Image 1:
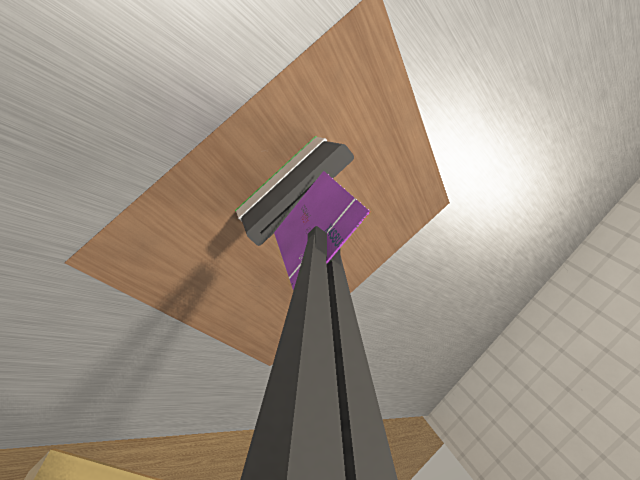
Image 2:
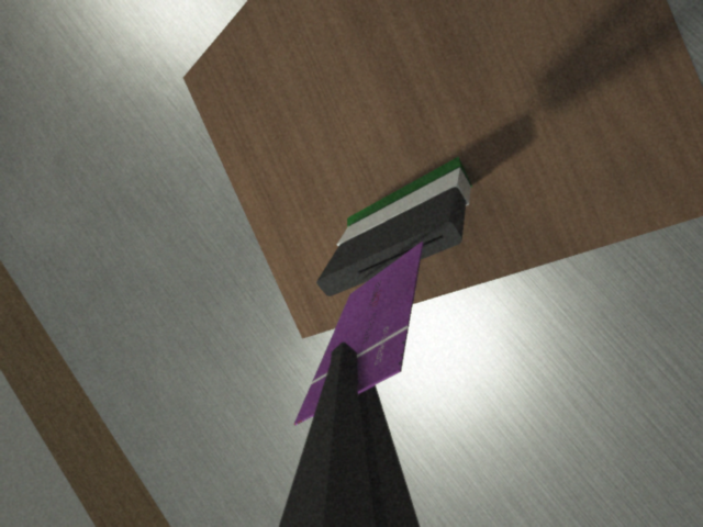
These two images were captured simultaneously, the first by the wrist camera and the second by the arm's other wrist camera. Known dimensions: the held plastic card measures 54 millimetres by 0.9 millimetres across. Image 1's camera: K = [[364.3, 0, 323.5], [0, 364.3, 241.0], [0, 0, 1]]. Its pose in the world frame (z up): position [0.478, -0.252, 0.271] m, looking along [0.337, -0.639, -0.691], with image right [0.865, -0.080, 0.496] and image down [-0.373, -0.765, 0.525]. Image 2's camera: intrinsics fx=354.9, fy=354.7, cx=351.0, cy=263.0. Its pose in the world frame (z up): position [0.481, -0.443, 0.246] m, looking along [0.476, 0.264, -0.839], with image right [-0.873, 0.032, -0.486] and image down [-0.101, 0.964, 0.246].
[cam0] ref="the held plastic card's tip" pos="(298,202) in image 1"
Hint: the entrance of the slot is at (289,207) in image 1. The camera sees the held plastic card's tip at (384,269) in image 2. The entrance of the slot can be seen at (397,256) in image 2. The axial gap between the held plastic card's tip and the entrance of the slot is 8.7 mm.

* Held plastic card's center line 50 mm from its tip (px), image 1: (315,228)
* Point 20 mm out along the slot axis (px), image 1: (295,213)
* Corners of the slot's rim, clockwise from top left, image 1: (260,232), (316,180), (317,182), (262,233)
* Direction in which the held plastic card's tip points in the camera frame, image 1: [-0.24, -0.39, 0.89]
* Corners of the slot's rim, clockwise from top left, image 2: (359,271), (440,236), (441,238), (360,273)
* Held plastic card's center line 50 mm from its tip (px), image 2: (364,331)
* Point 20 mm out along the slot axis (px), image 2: (389,277)
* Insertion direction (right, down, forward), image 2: [0.30, -0.56, 0.77]
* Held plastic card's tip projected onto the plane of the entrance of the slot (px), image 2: (387,261)
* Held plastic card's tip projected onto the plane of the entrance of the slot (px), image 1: (296,200)
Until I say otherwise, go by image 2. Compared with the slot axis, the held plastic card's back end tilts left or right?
Right
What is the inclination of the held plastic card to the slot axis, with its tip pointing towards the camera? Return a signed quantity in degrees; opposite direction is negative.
-5.3
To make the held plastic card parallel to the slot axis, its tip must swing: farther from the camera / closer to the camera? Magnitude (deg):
Closer, 5.3 degrees
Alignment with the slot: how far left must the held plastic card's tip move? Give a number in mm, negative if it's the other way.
-4
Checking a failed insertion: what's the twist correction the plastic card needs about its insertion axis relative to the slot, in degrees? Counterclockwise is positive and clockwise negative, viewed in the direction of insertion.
-10.8°
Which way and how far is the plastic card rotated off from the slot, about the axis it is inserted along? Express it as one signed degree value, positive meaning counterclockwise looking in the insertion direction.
+10.8°
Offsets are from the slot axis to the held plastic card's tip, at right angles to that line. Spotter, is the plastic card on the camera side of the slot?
No
